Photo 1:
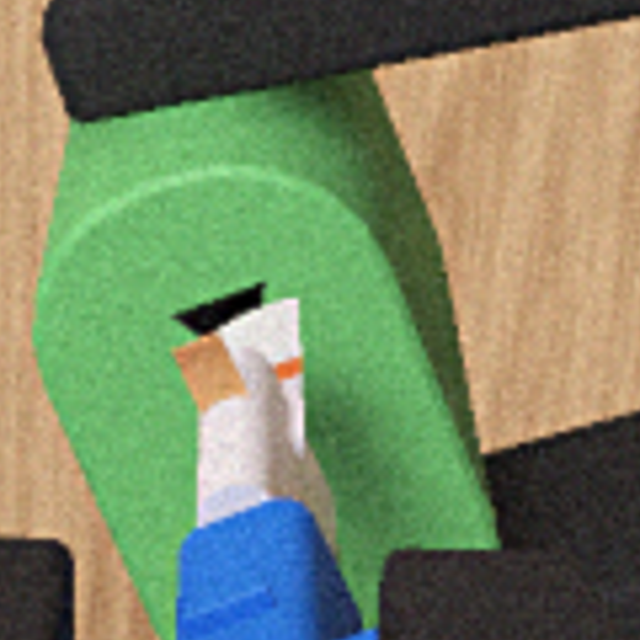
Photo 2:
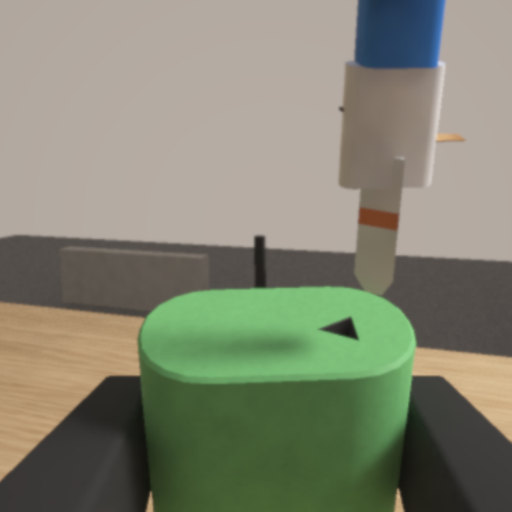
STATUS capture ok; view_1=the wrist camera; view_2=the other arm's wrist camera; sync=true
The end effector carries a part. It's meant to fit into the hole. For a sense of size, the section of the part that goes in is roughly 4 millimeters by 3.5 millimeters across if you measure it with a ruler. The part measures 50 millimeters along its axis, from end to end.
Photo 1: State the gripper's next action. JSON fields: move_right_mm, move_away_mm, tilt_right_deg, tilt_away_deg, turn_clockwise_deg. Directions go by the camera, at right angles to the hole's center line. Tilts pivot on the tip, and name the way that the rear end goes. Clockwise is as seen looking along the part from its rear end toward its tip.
{"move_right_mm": -1.8, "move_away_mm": 3.4, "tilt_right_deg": 0, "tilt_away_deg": 0, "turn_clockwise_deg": 2}
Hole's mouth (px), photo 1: (228, 324)
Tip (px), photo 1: (266, 316)
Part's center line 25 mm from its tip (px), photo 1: (271, 617)
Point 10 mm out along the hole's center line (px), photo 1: (227, 421)
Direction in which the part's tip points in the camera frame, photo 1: [0.01, -0.26, 0.97]
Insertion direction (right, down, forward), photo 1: [0.01, -0.26, 0.97]
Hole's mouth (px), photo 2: (342, 328)
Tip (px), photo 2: (374, 291)
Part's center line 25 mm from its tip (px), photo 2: (396, 42)
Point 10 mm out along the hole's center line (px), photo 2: (347, 248)
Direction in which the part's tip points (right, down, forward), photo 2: [-0.01, 0.91, 0.41]
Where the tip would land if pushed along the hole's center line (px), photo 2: (370, 342)
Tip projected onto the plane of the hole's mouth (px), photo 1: (265, 259)

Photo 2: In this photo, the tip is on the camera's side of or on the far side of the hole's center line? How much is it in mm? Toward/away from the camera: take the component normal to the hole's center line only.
Camera's side, 2.2 mm
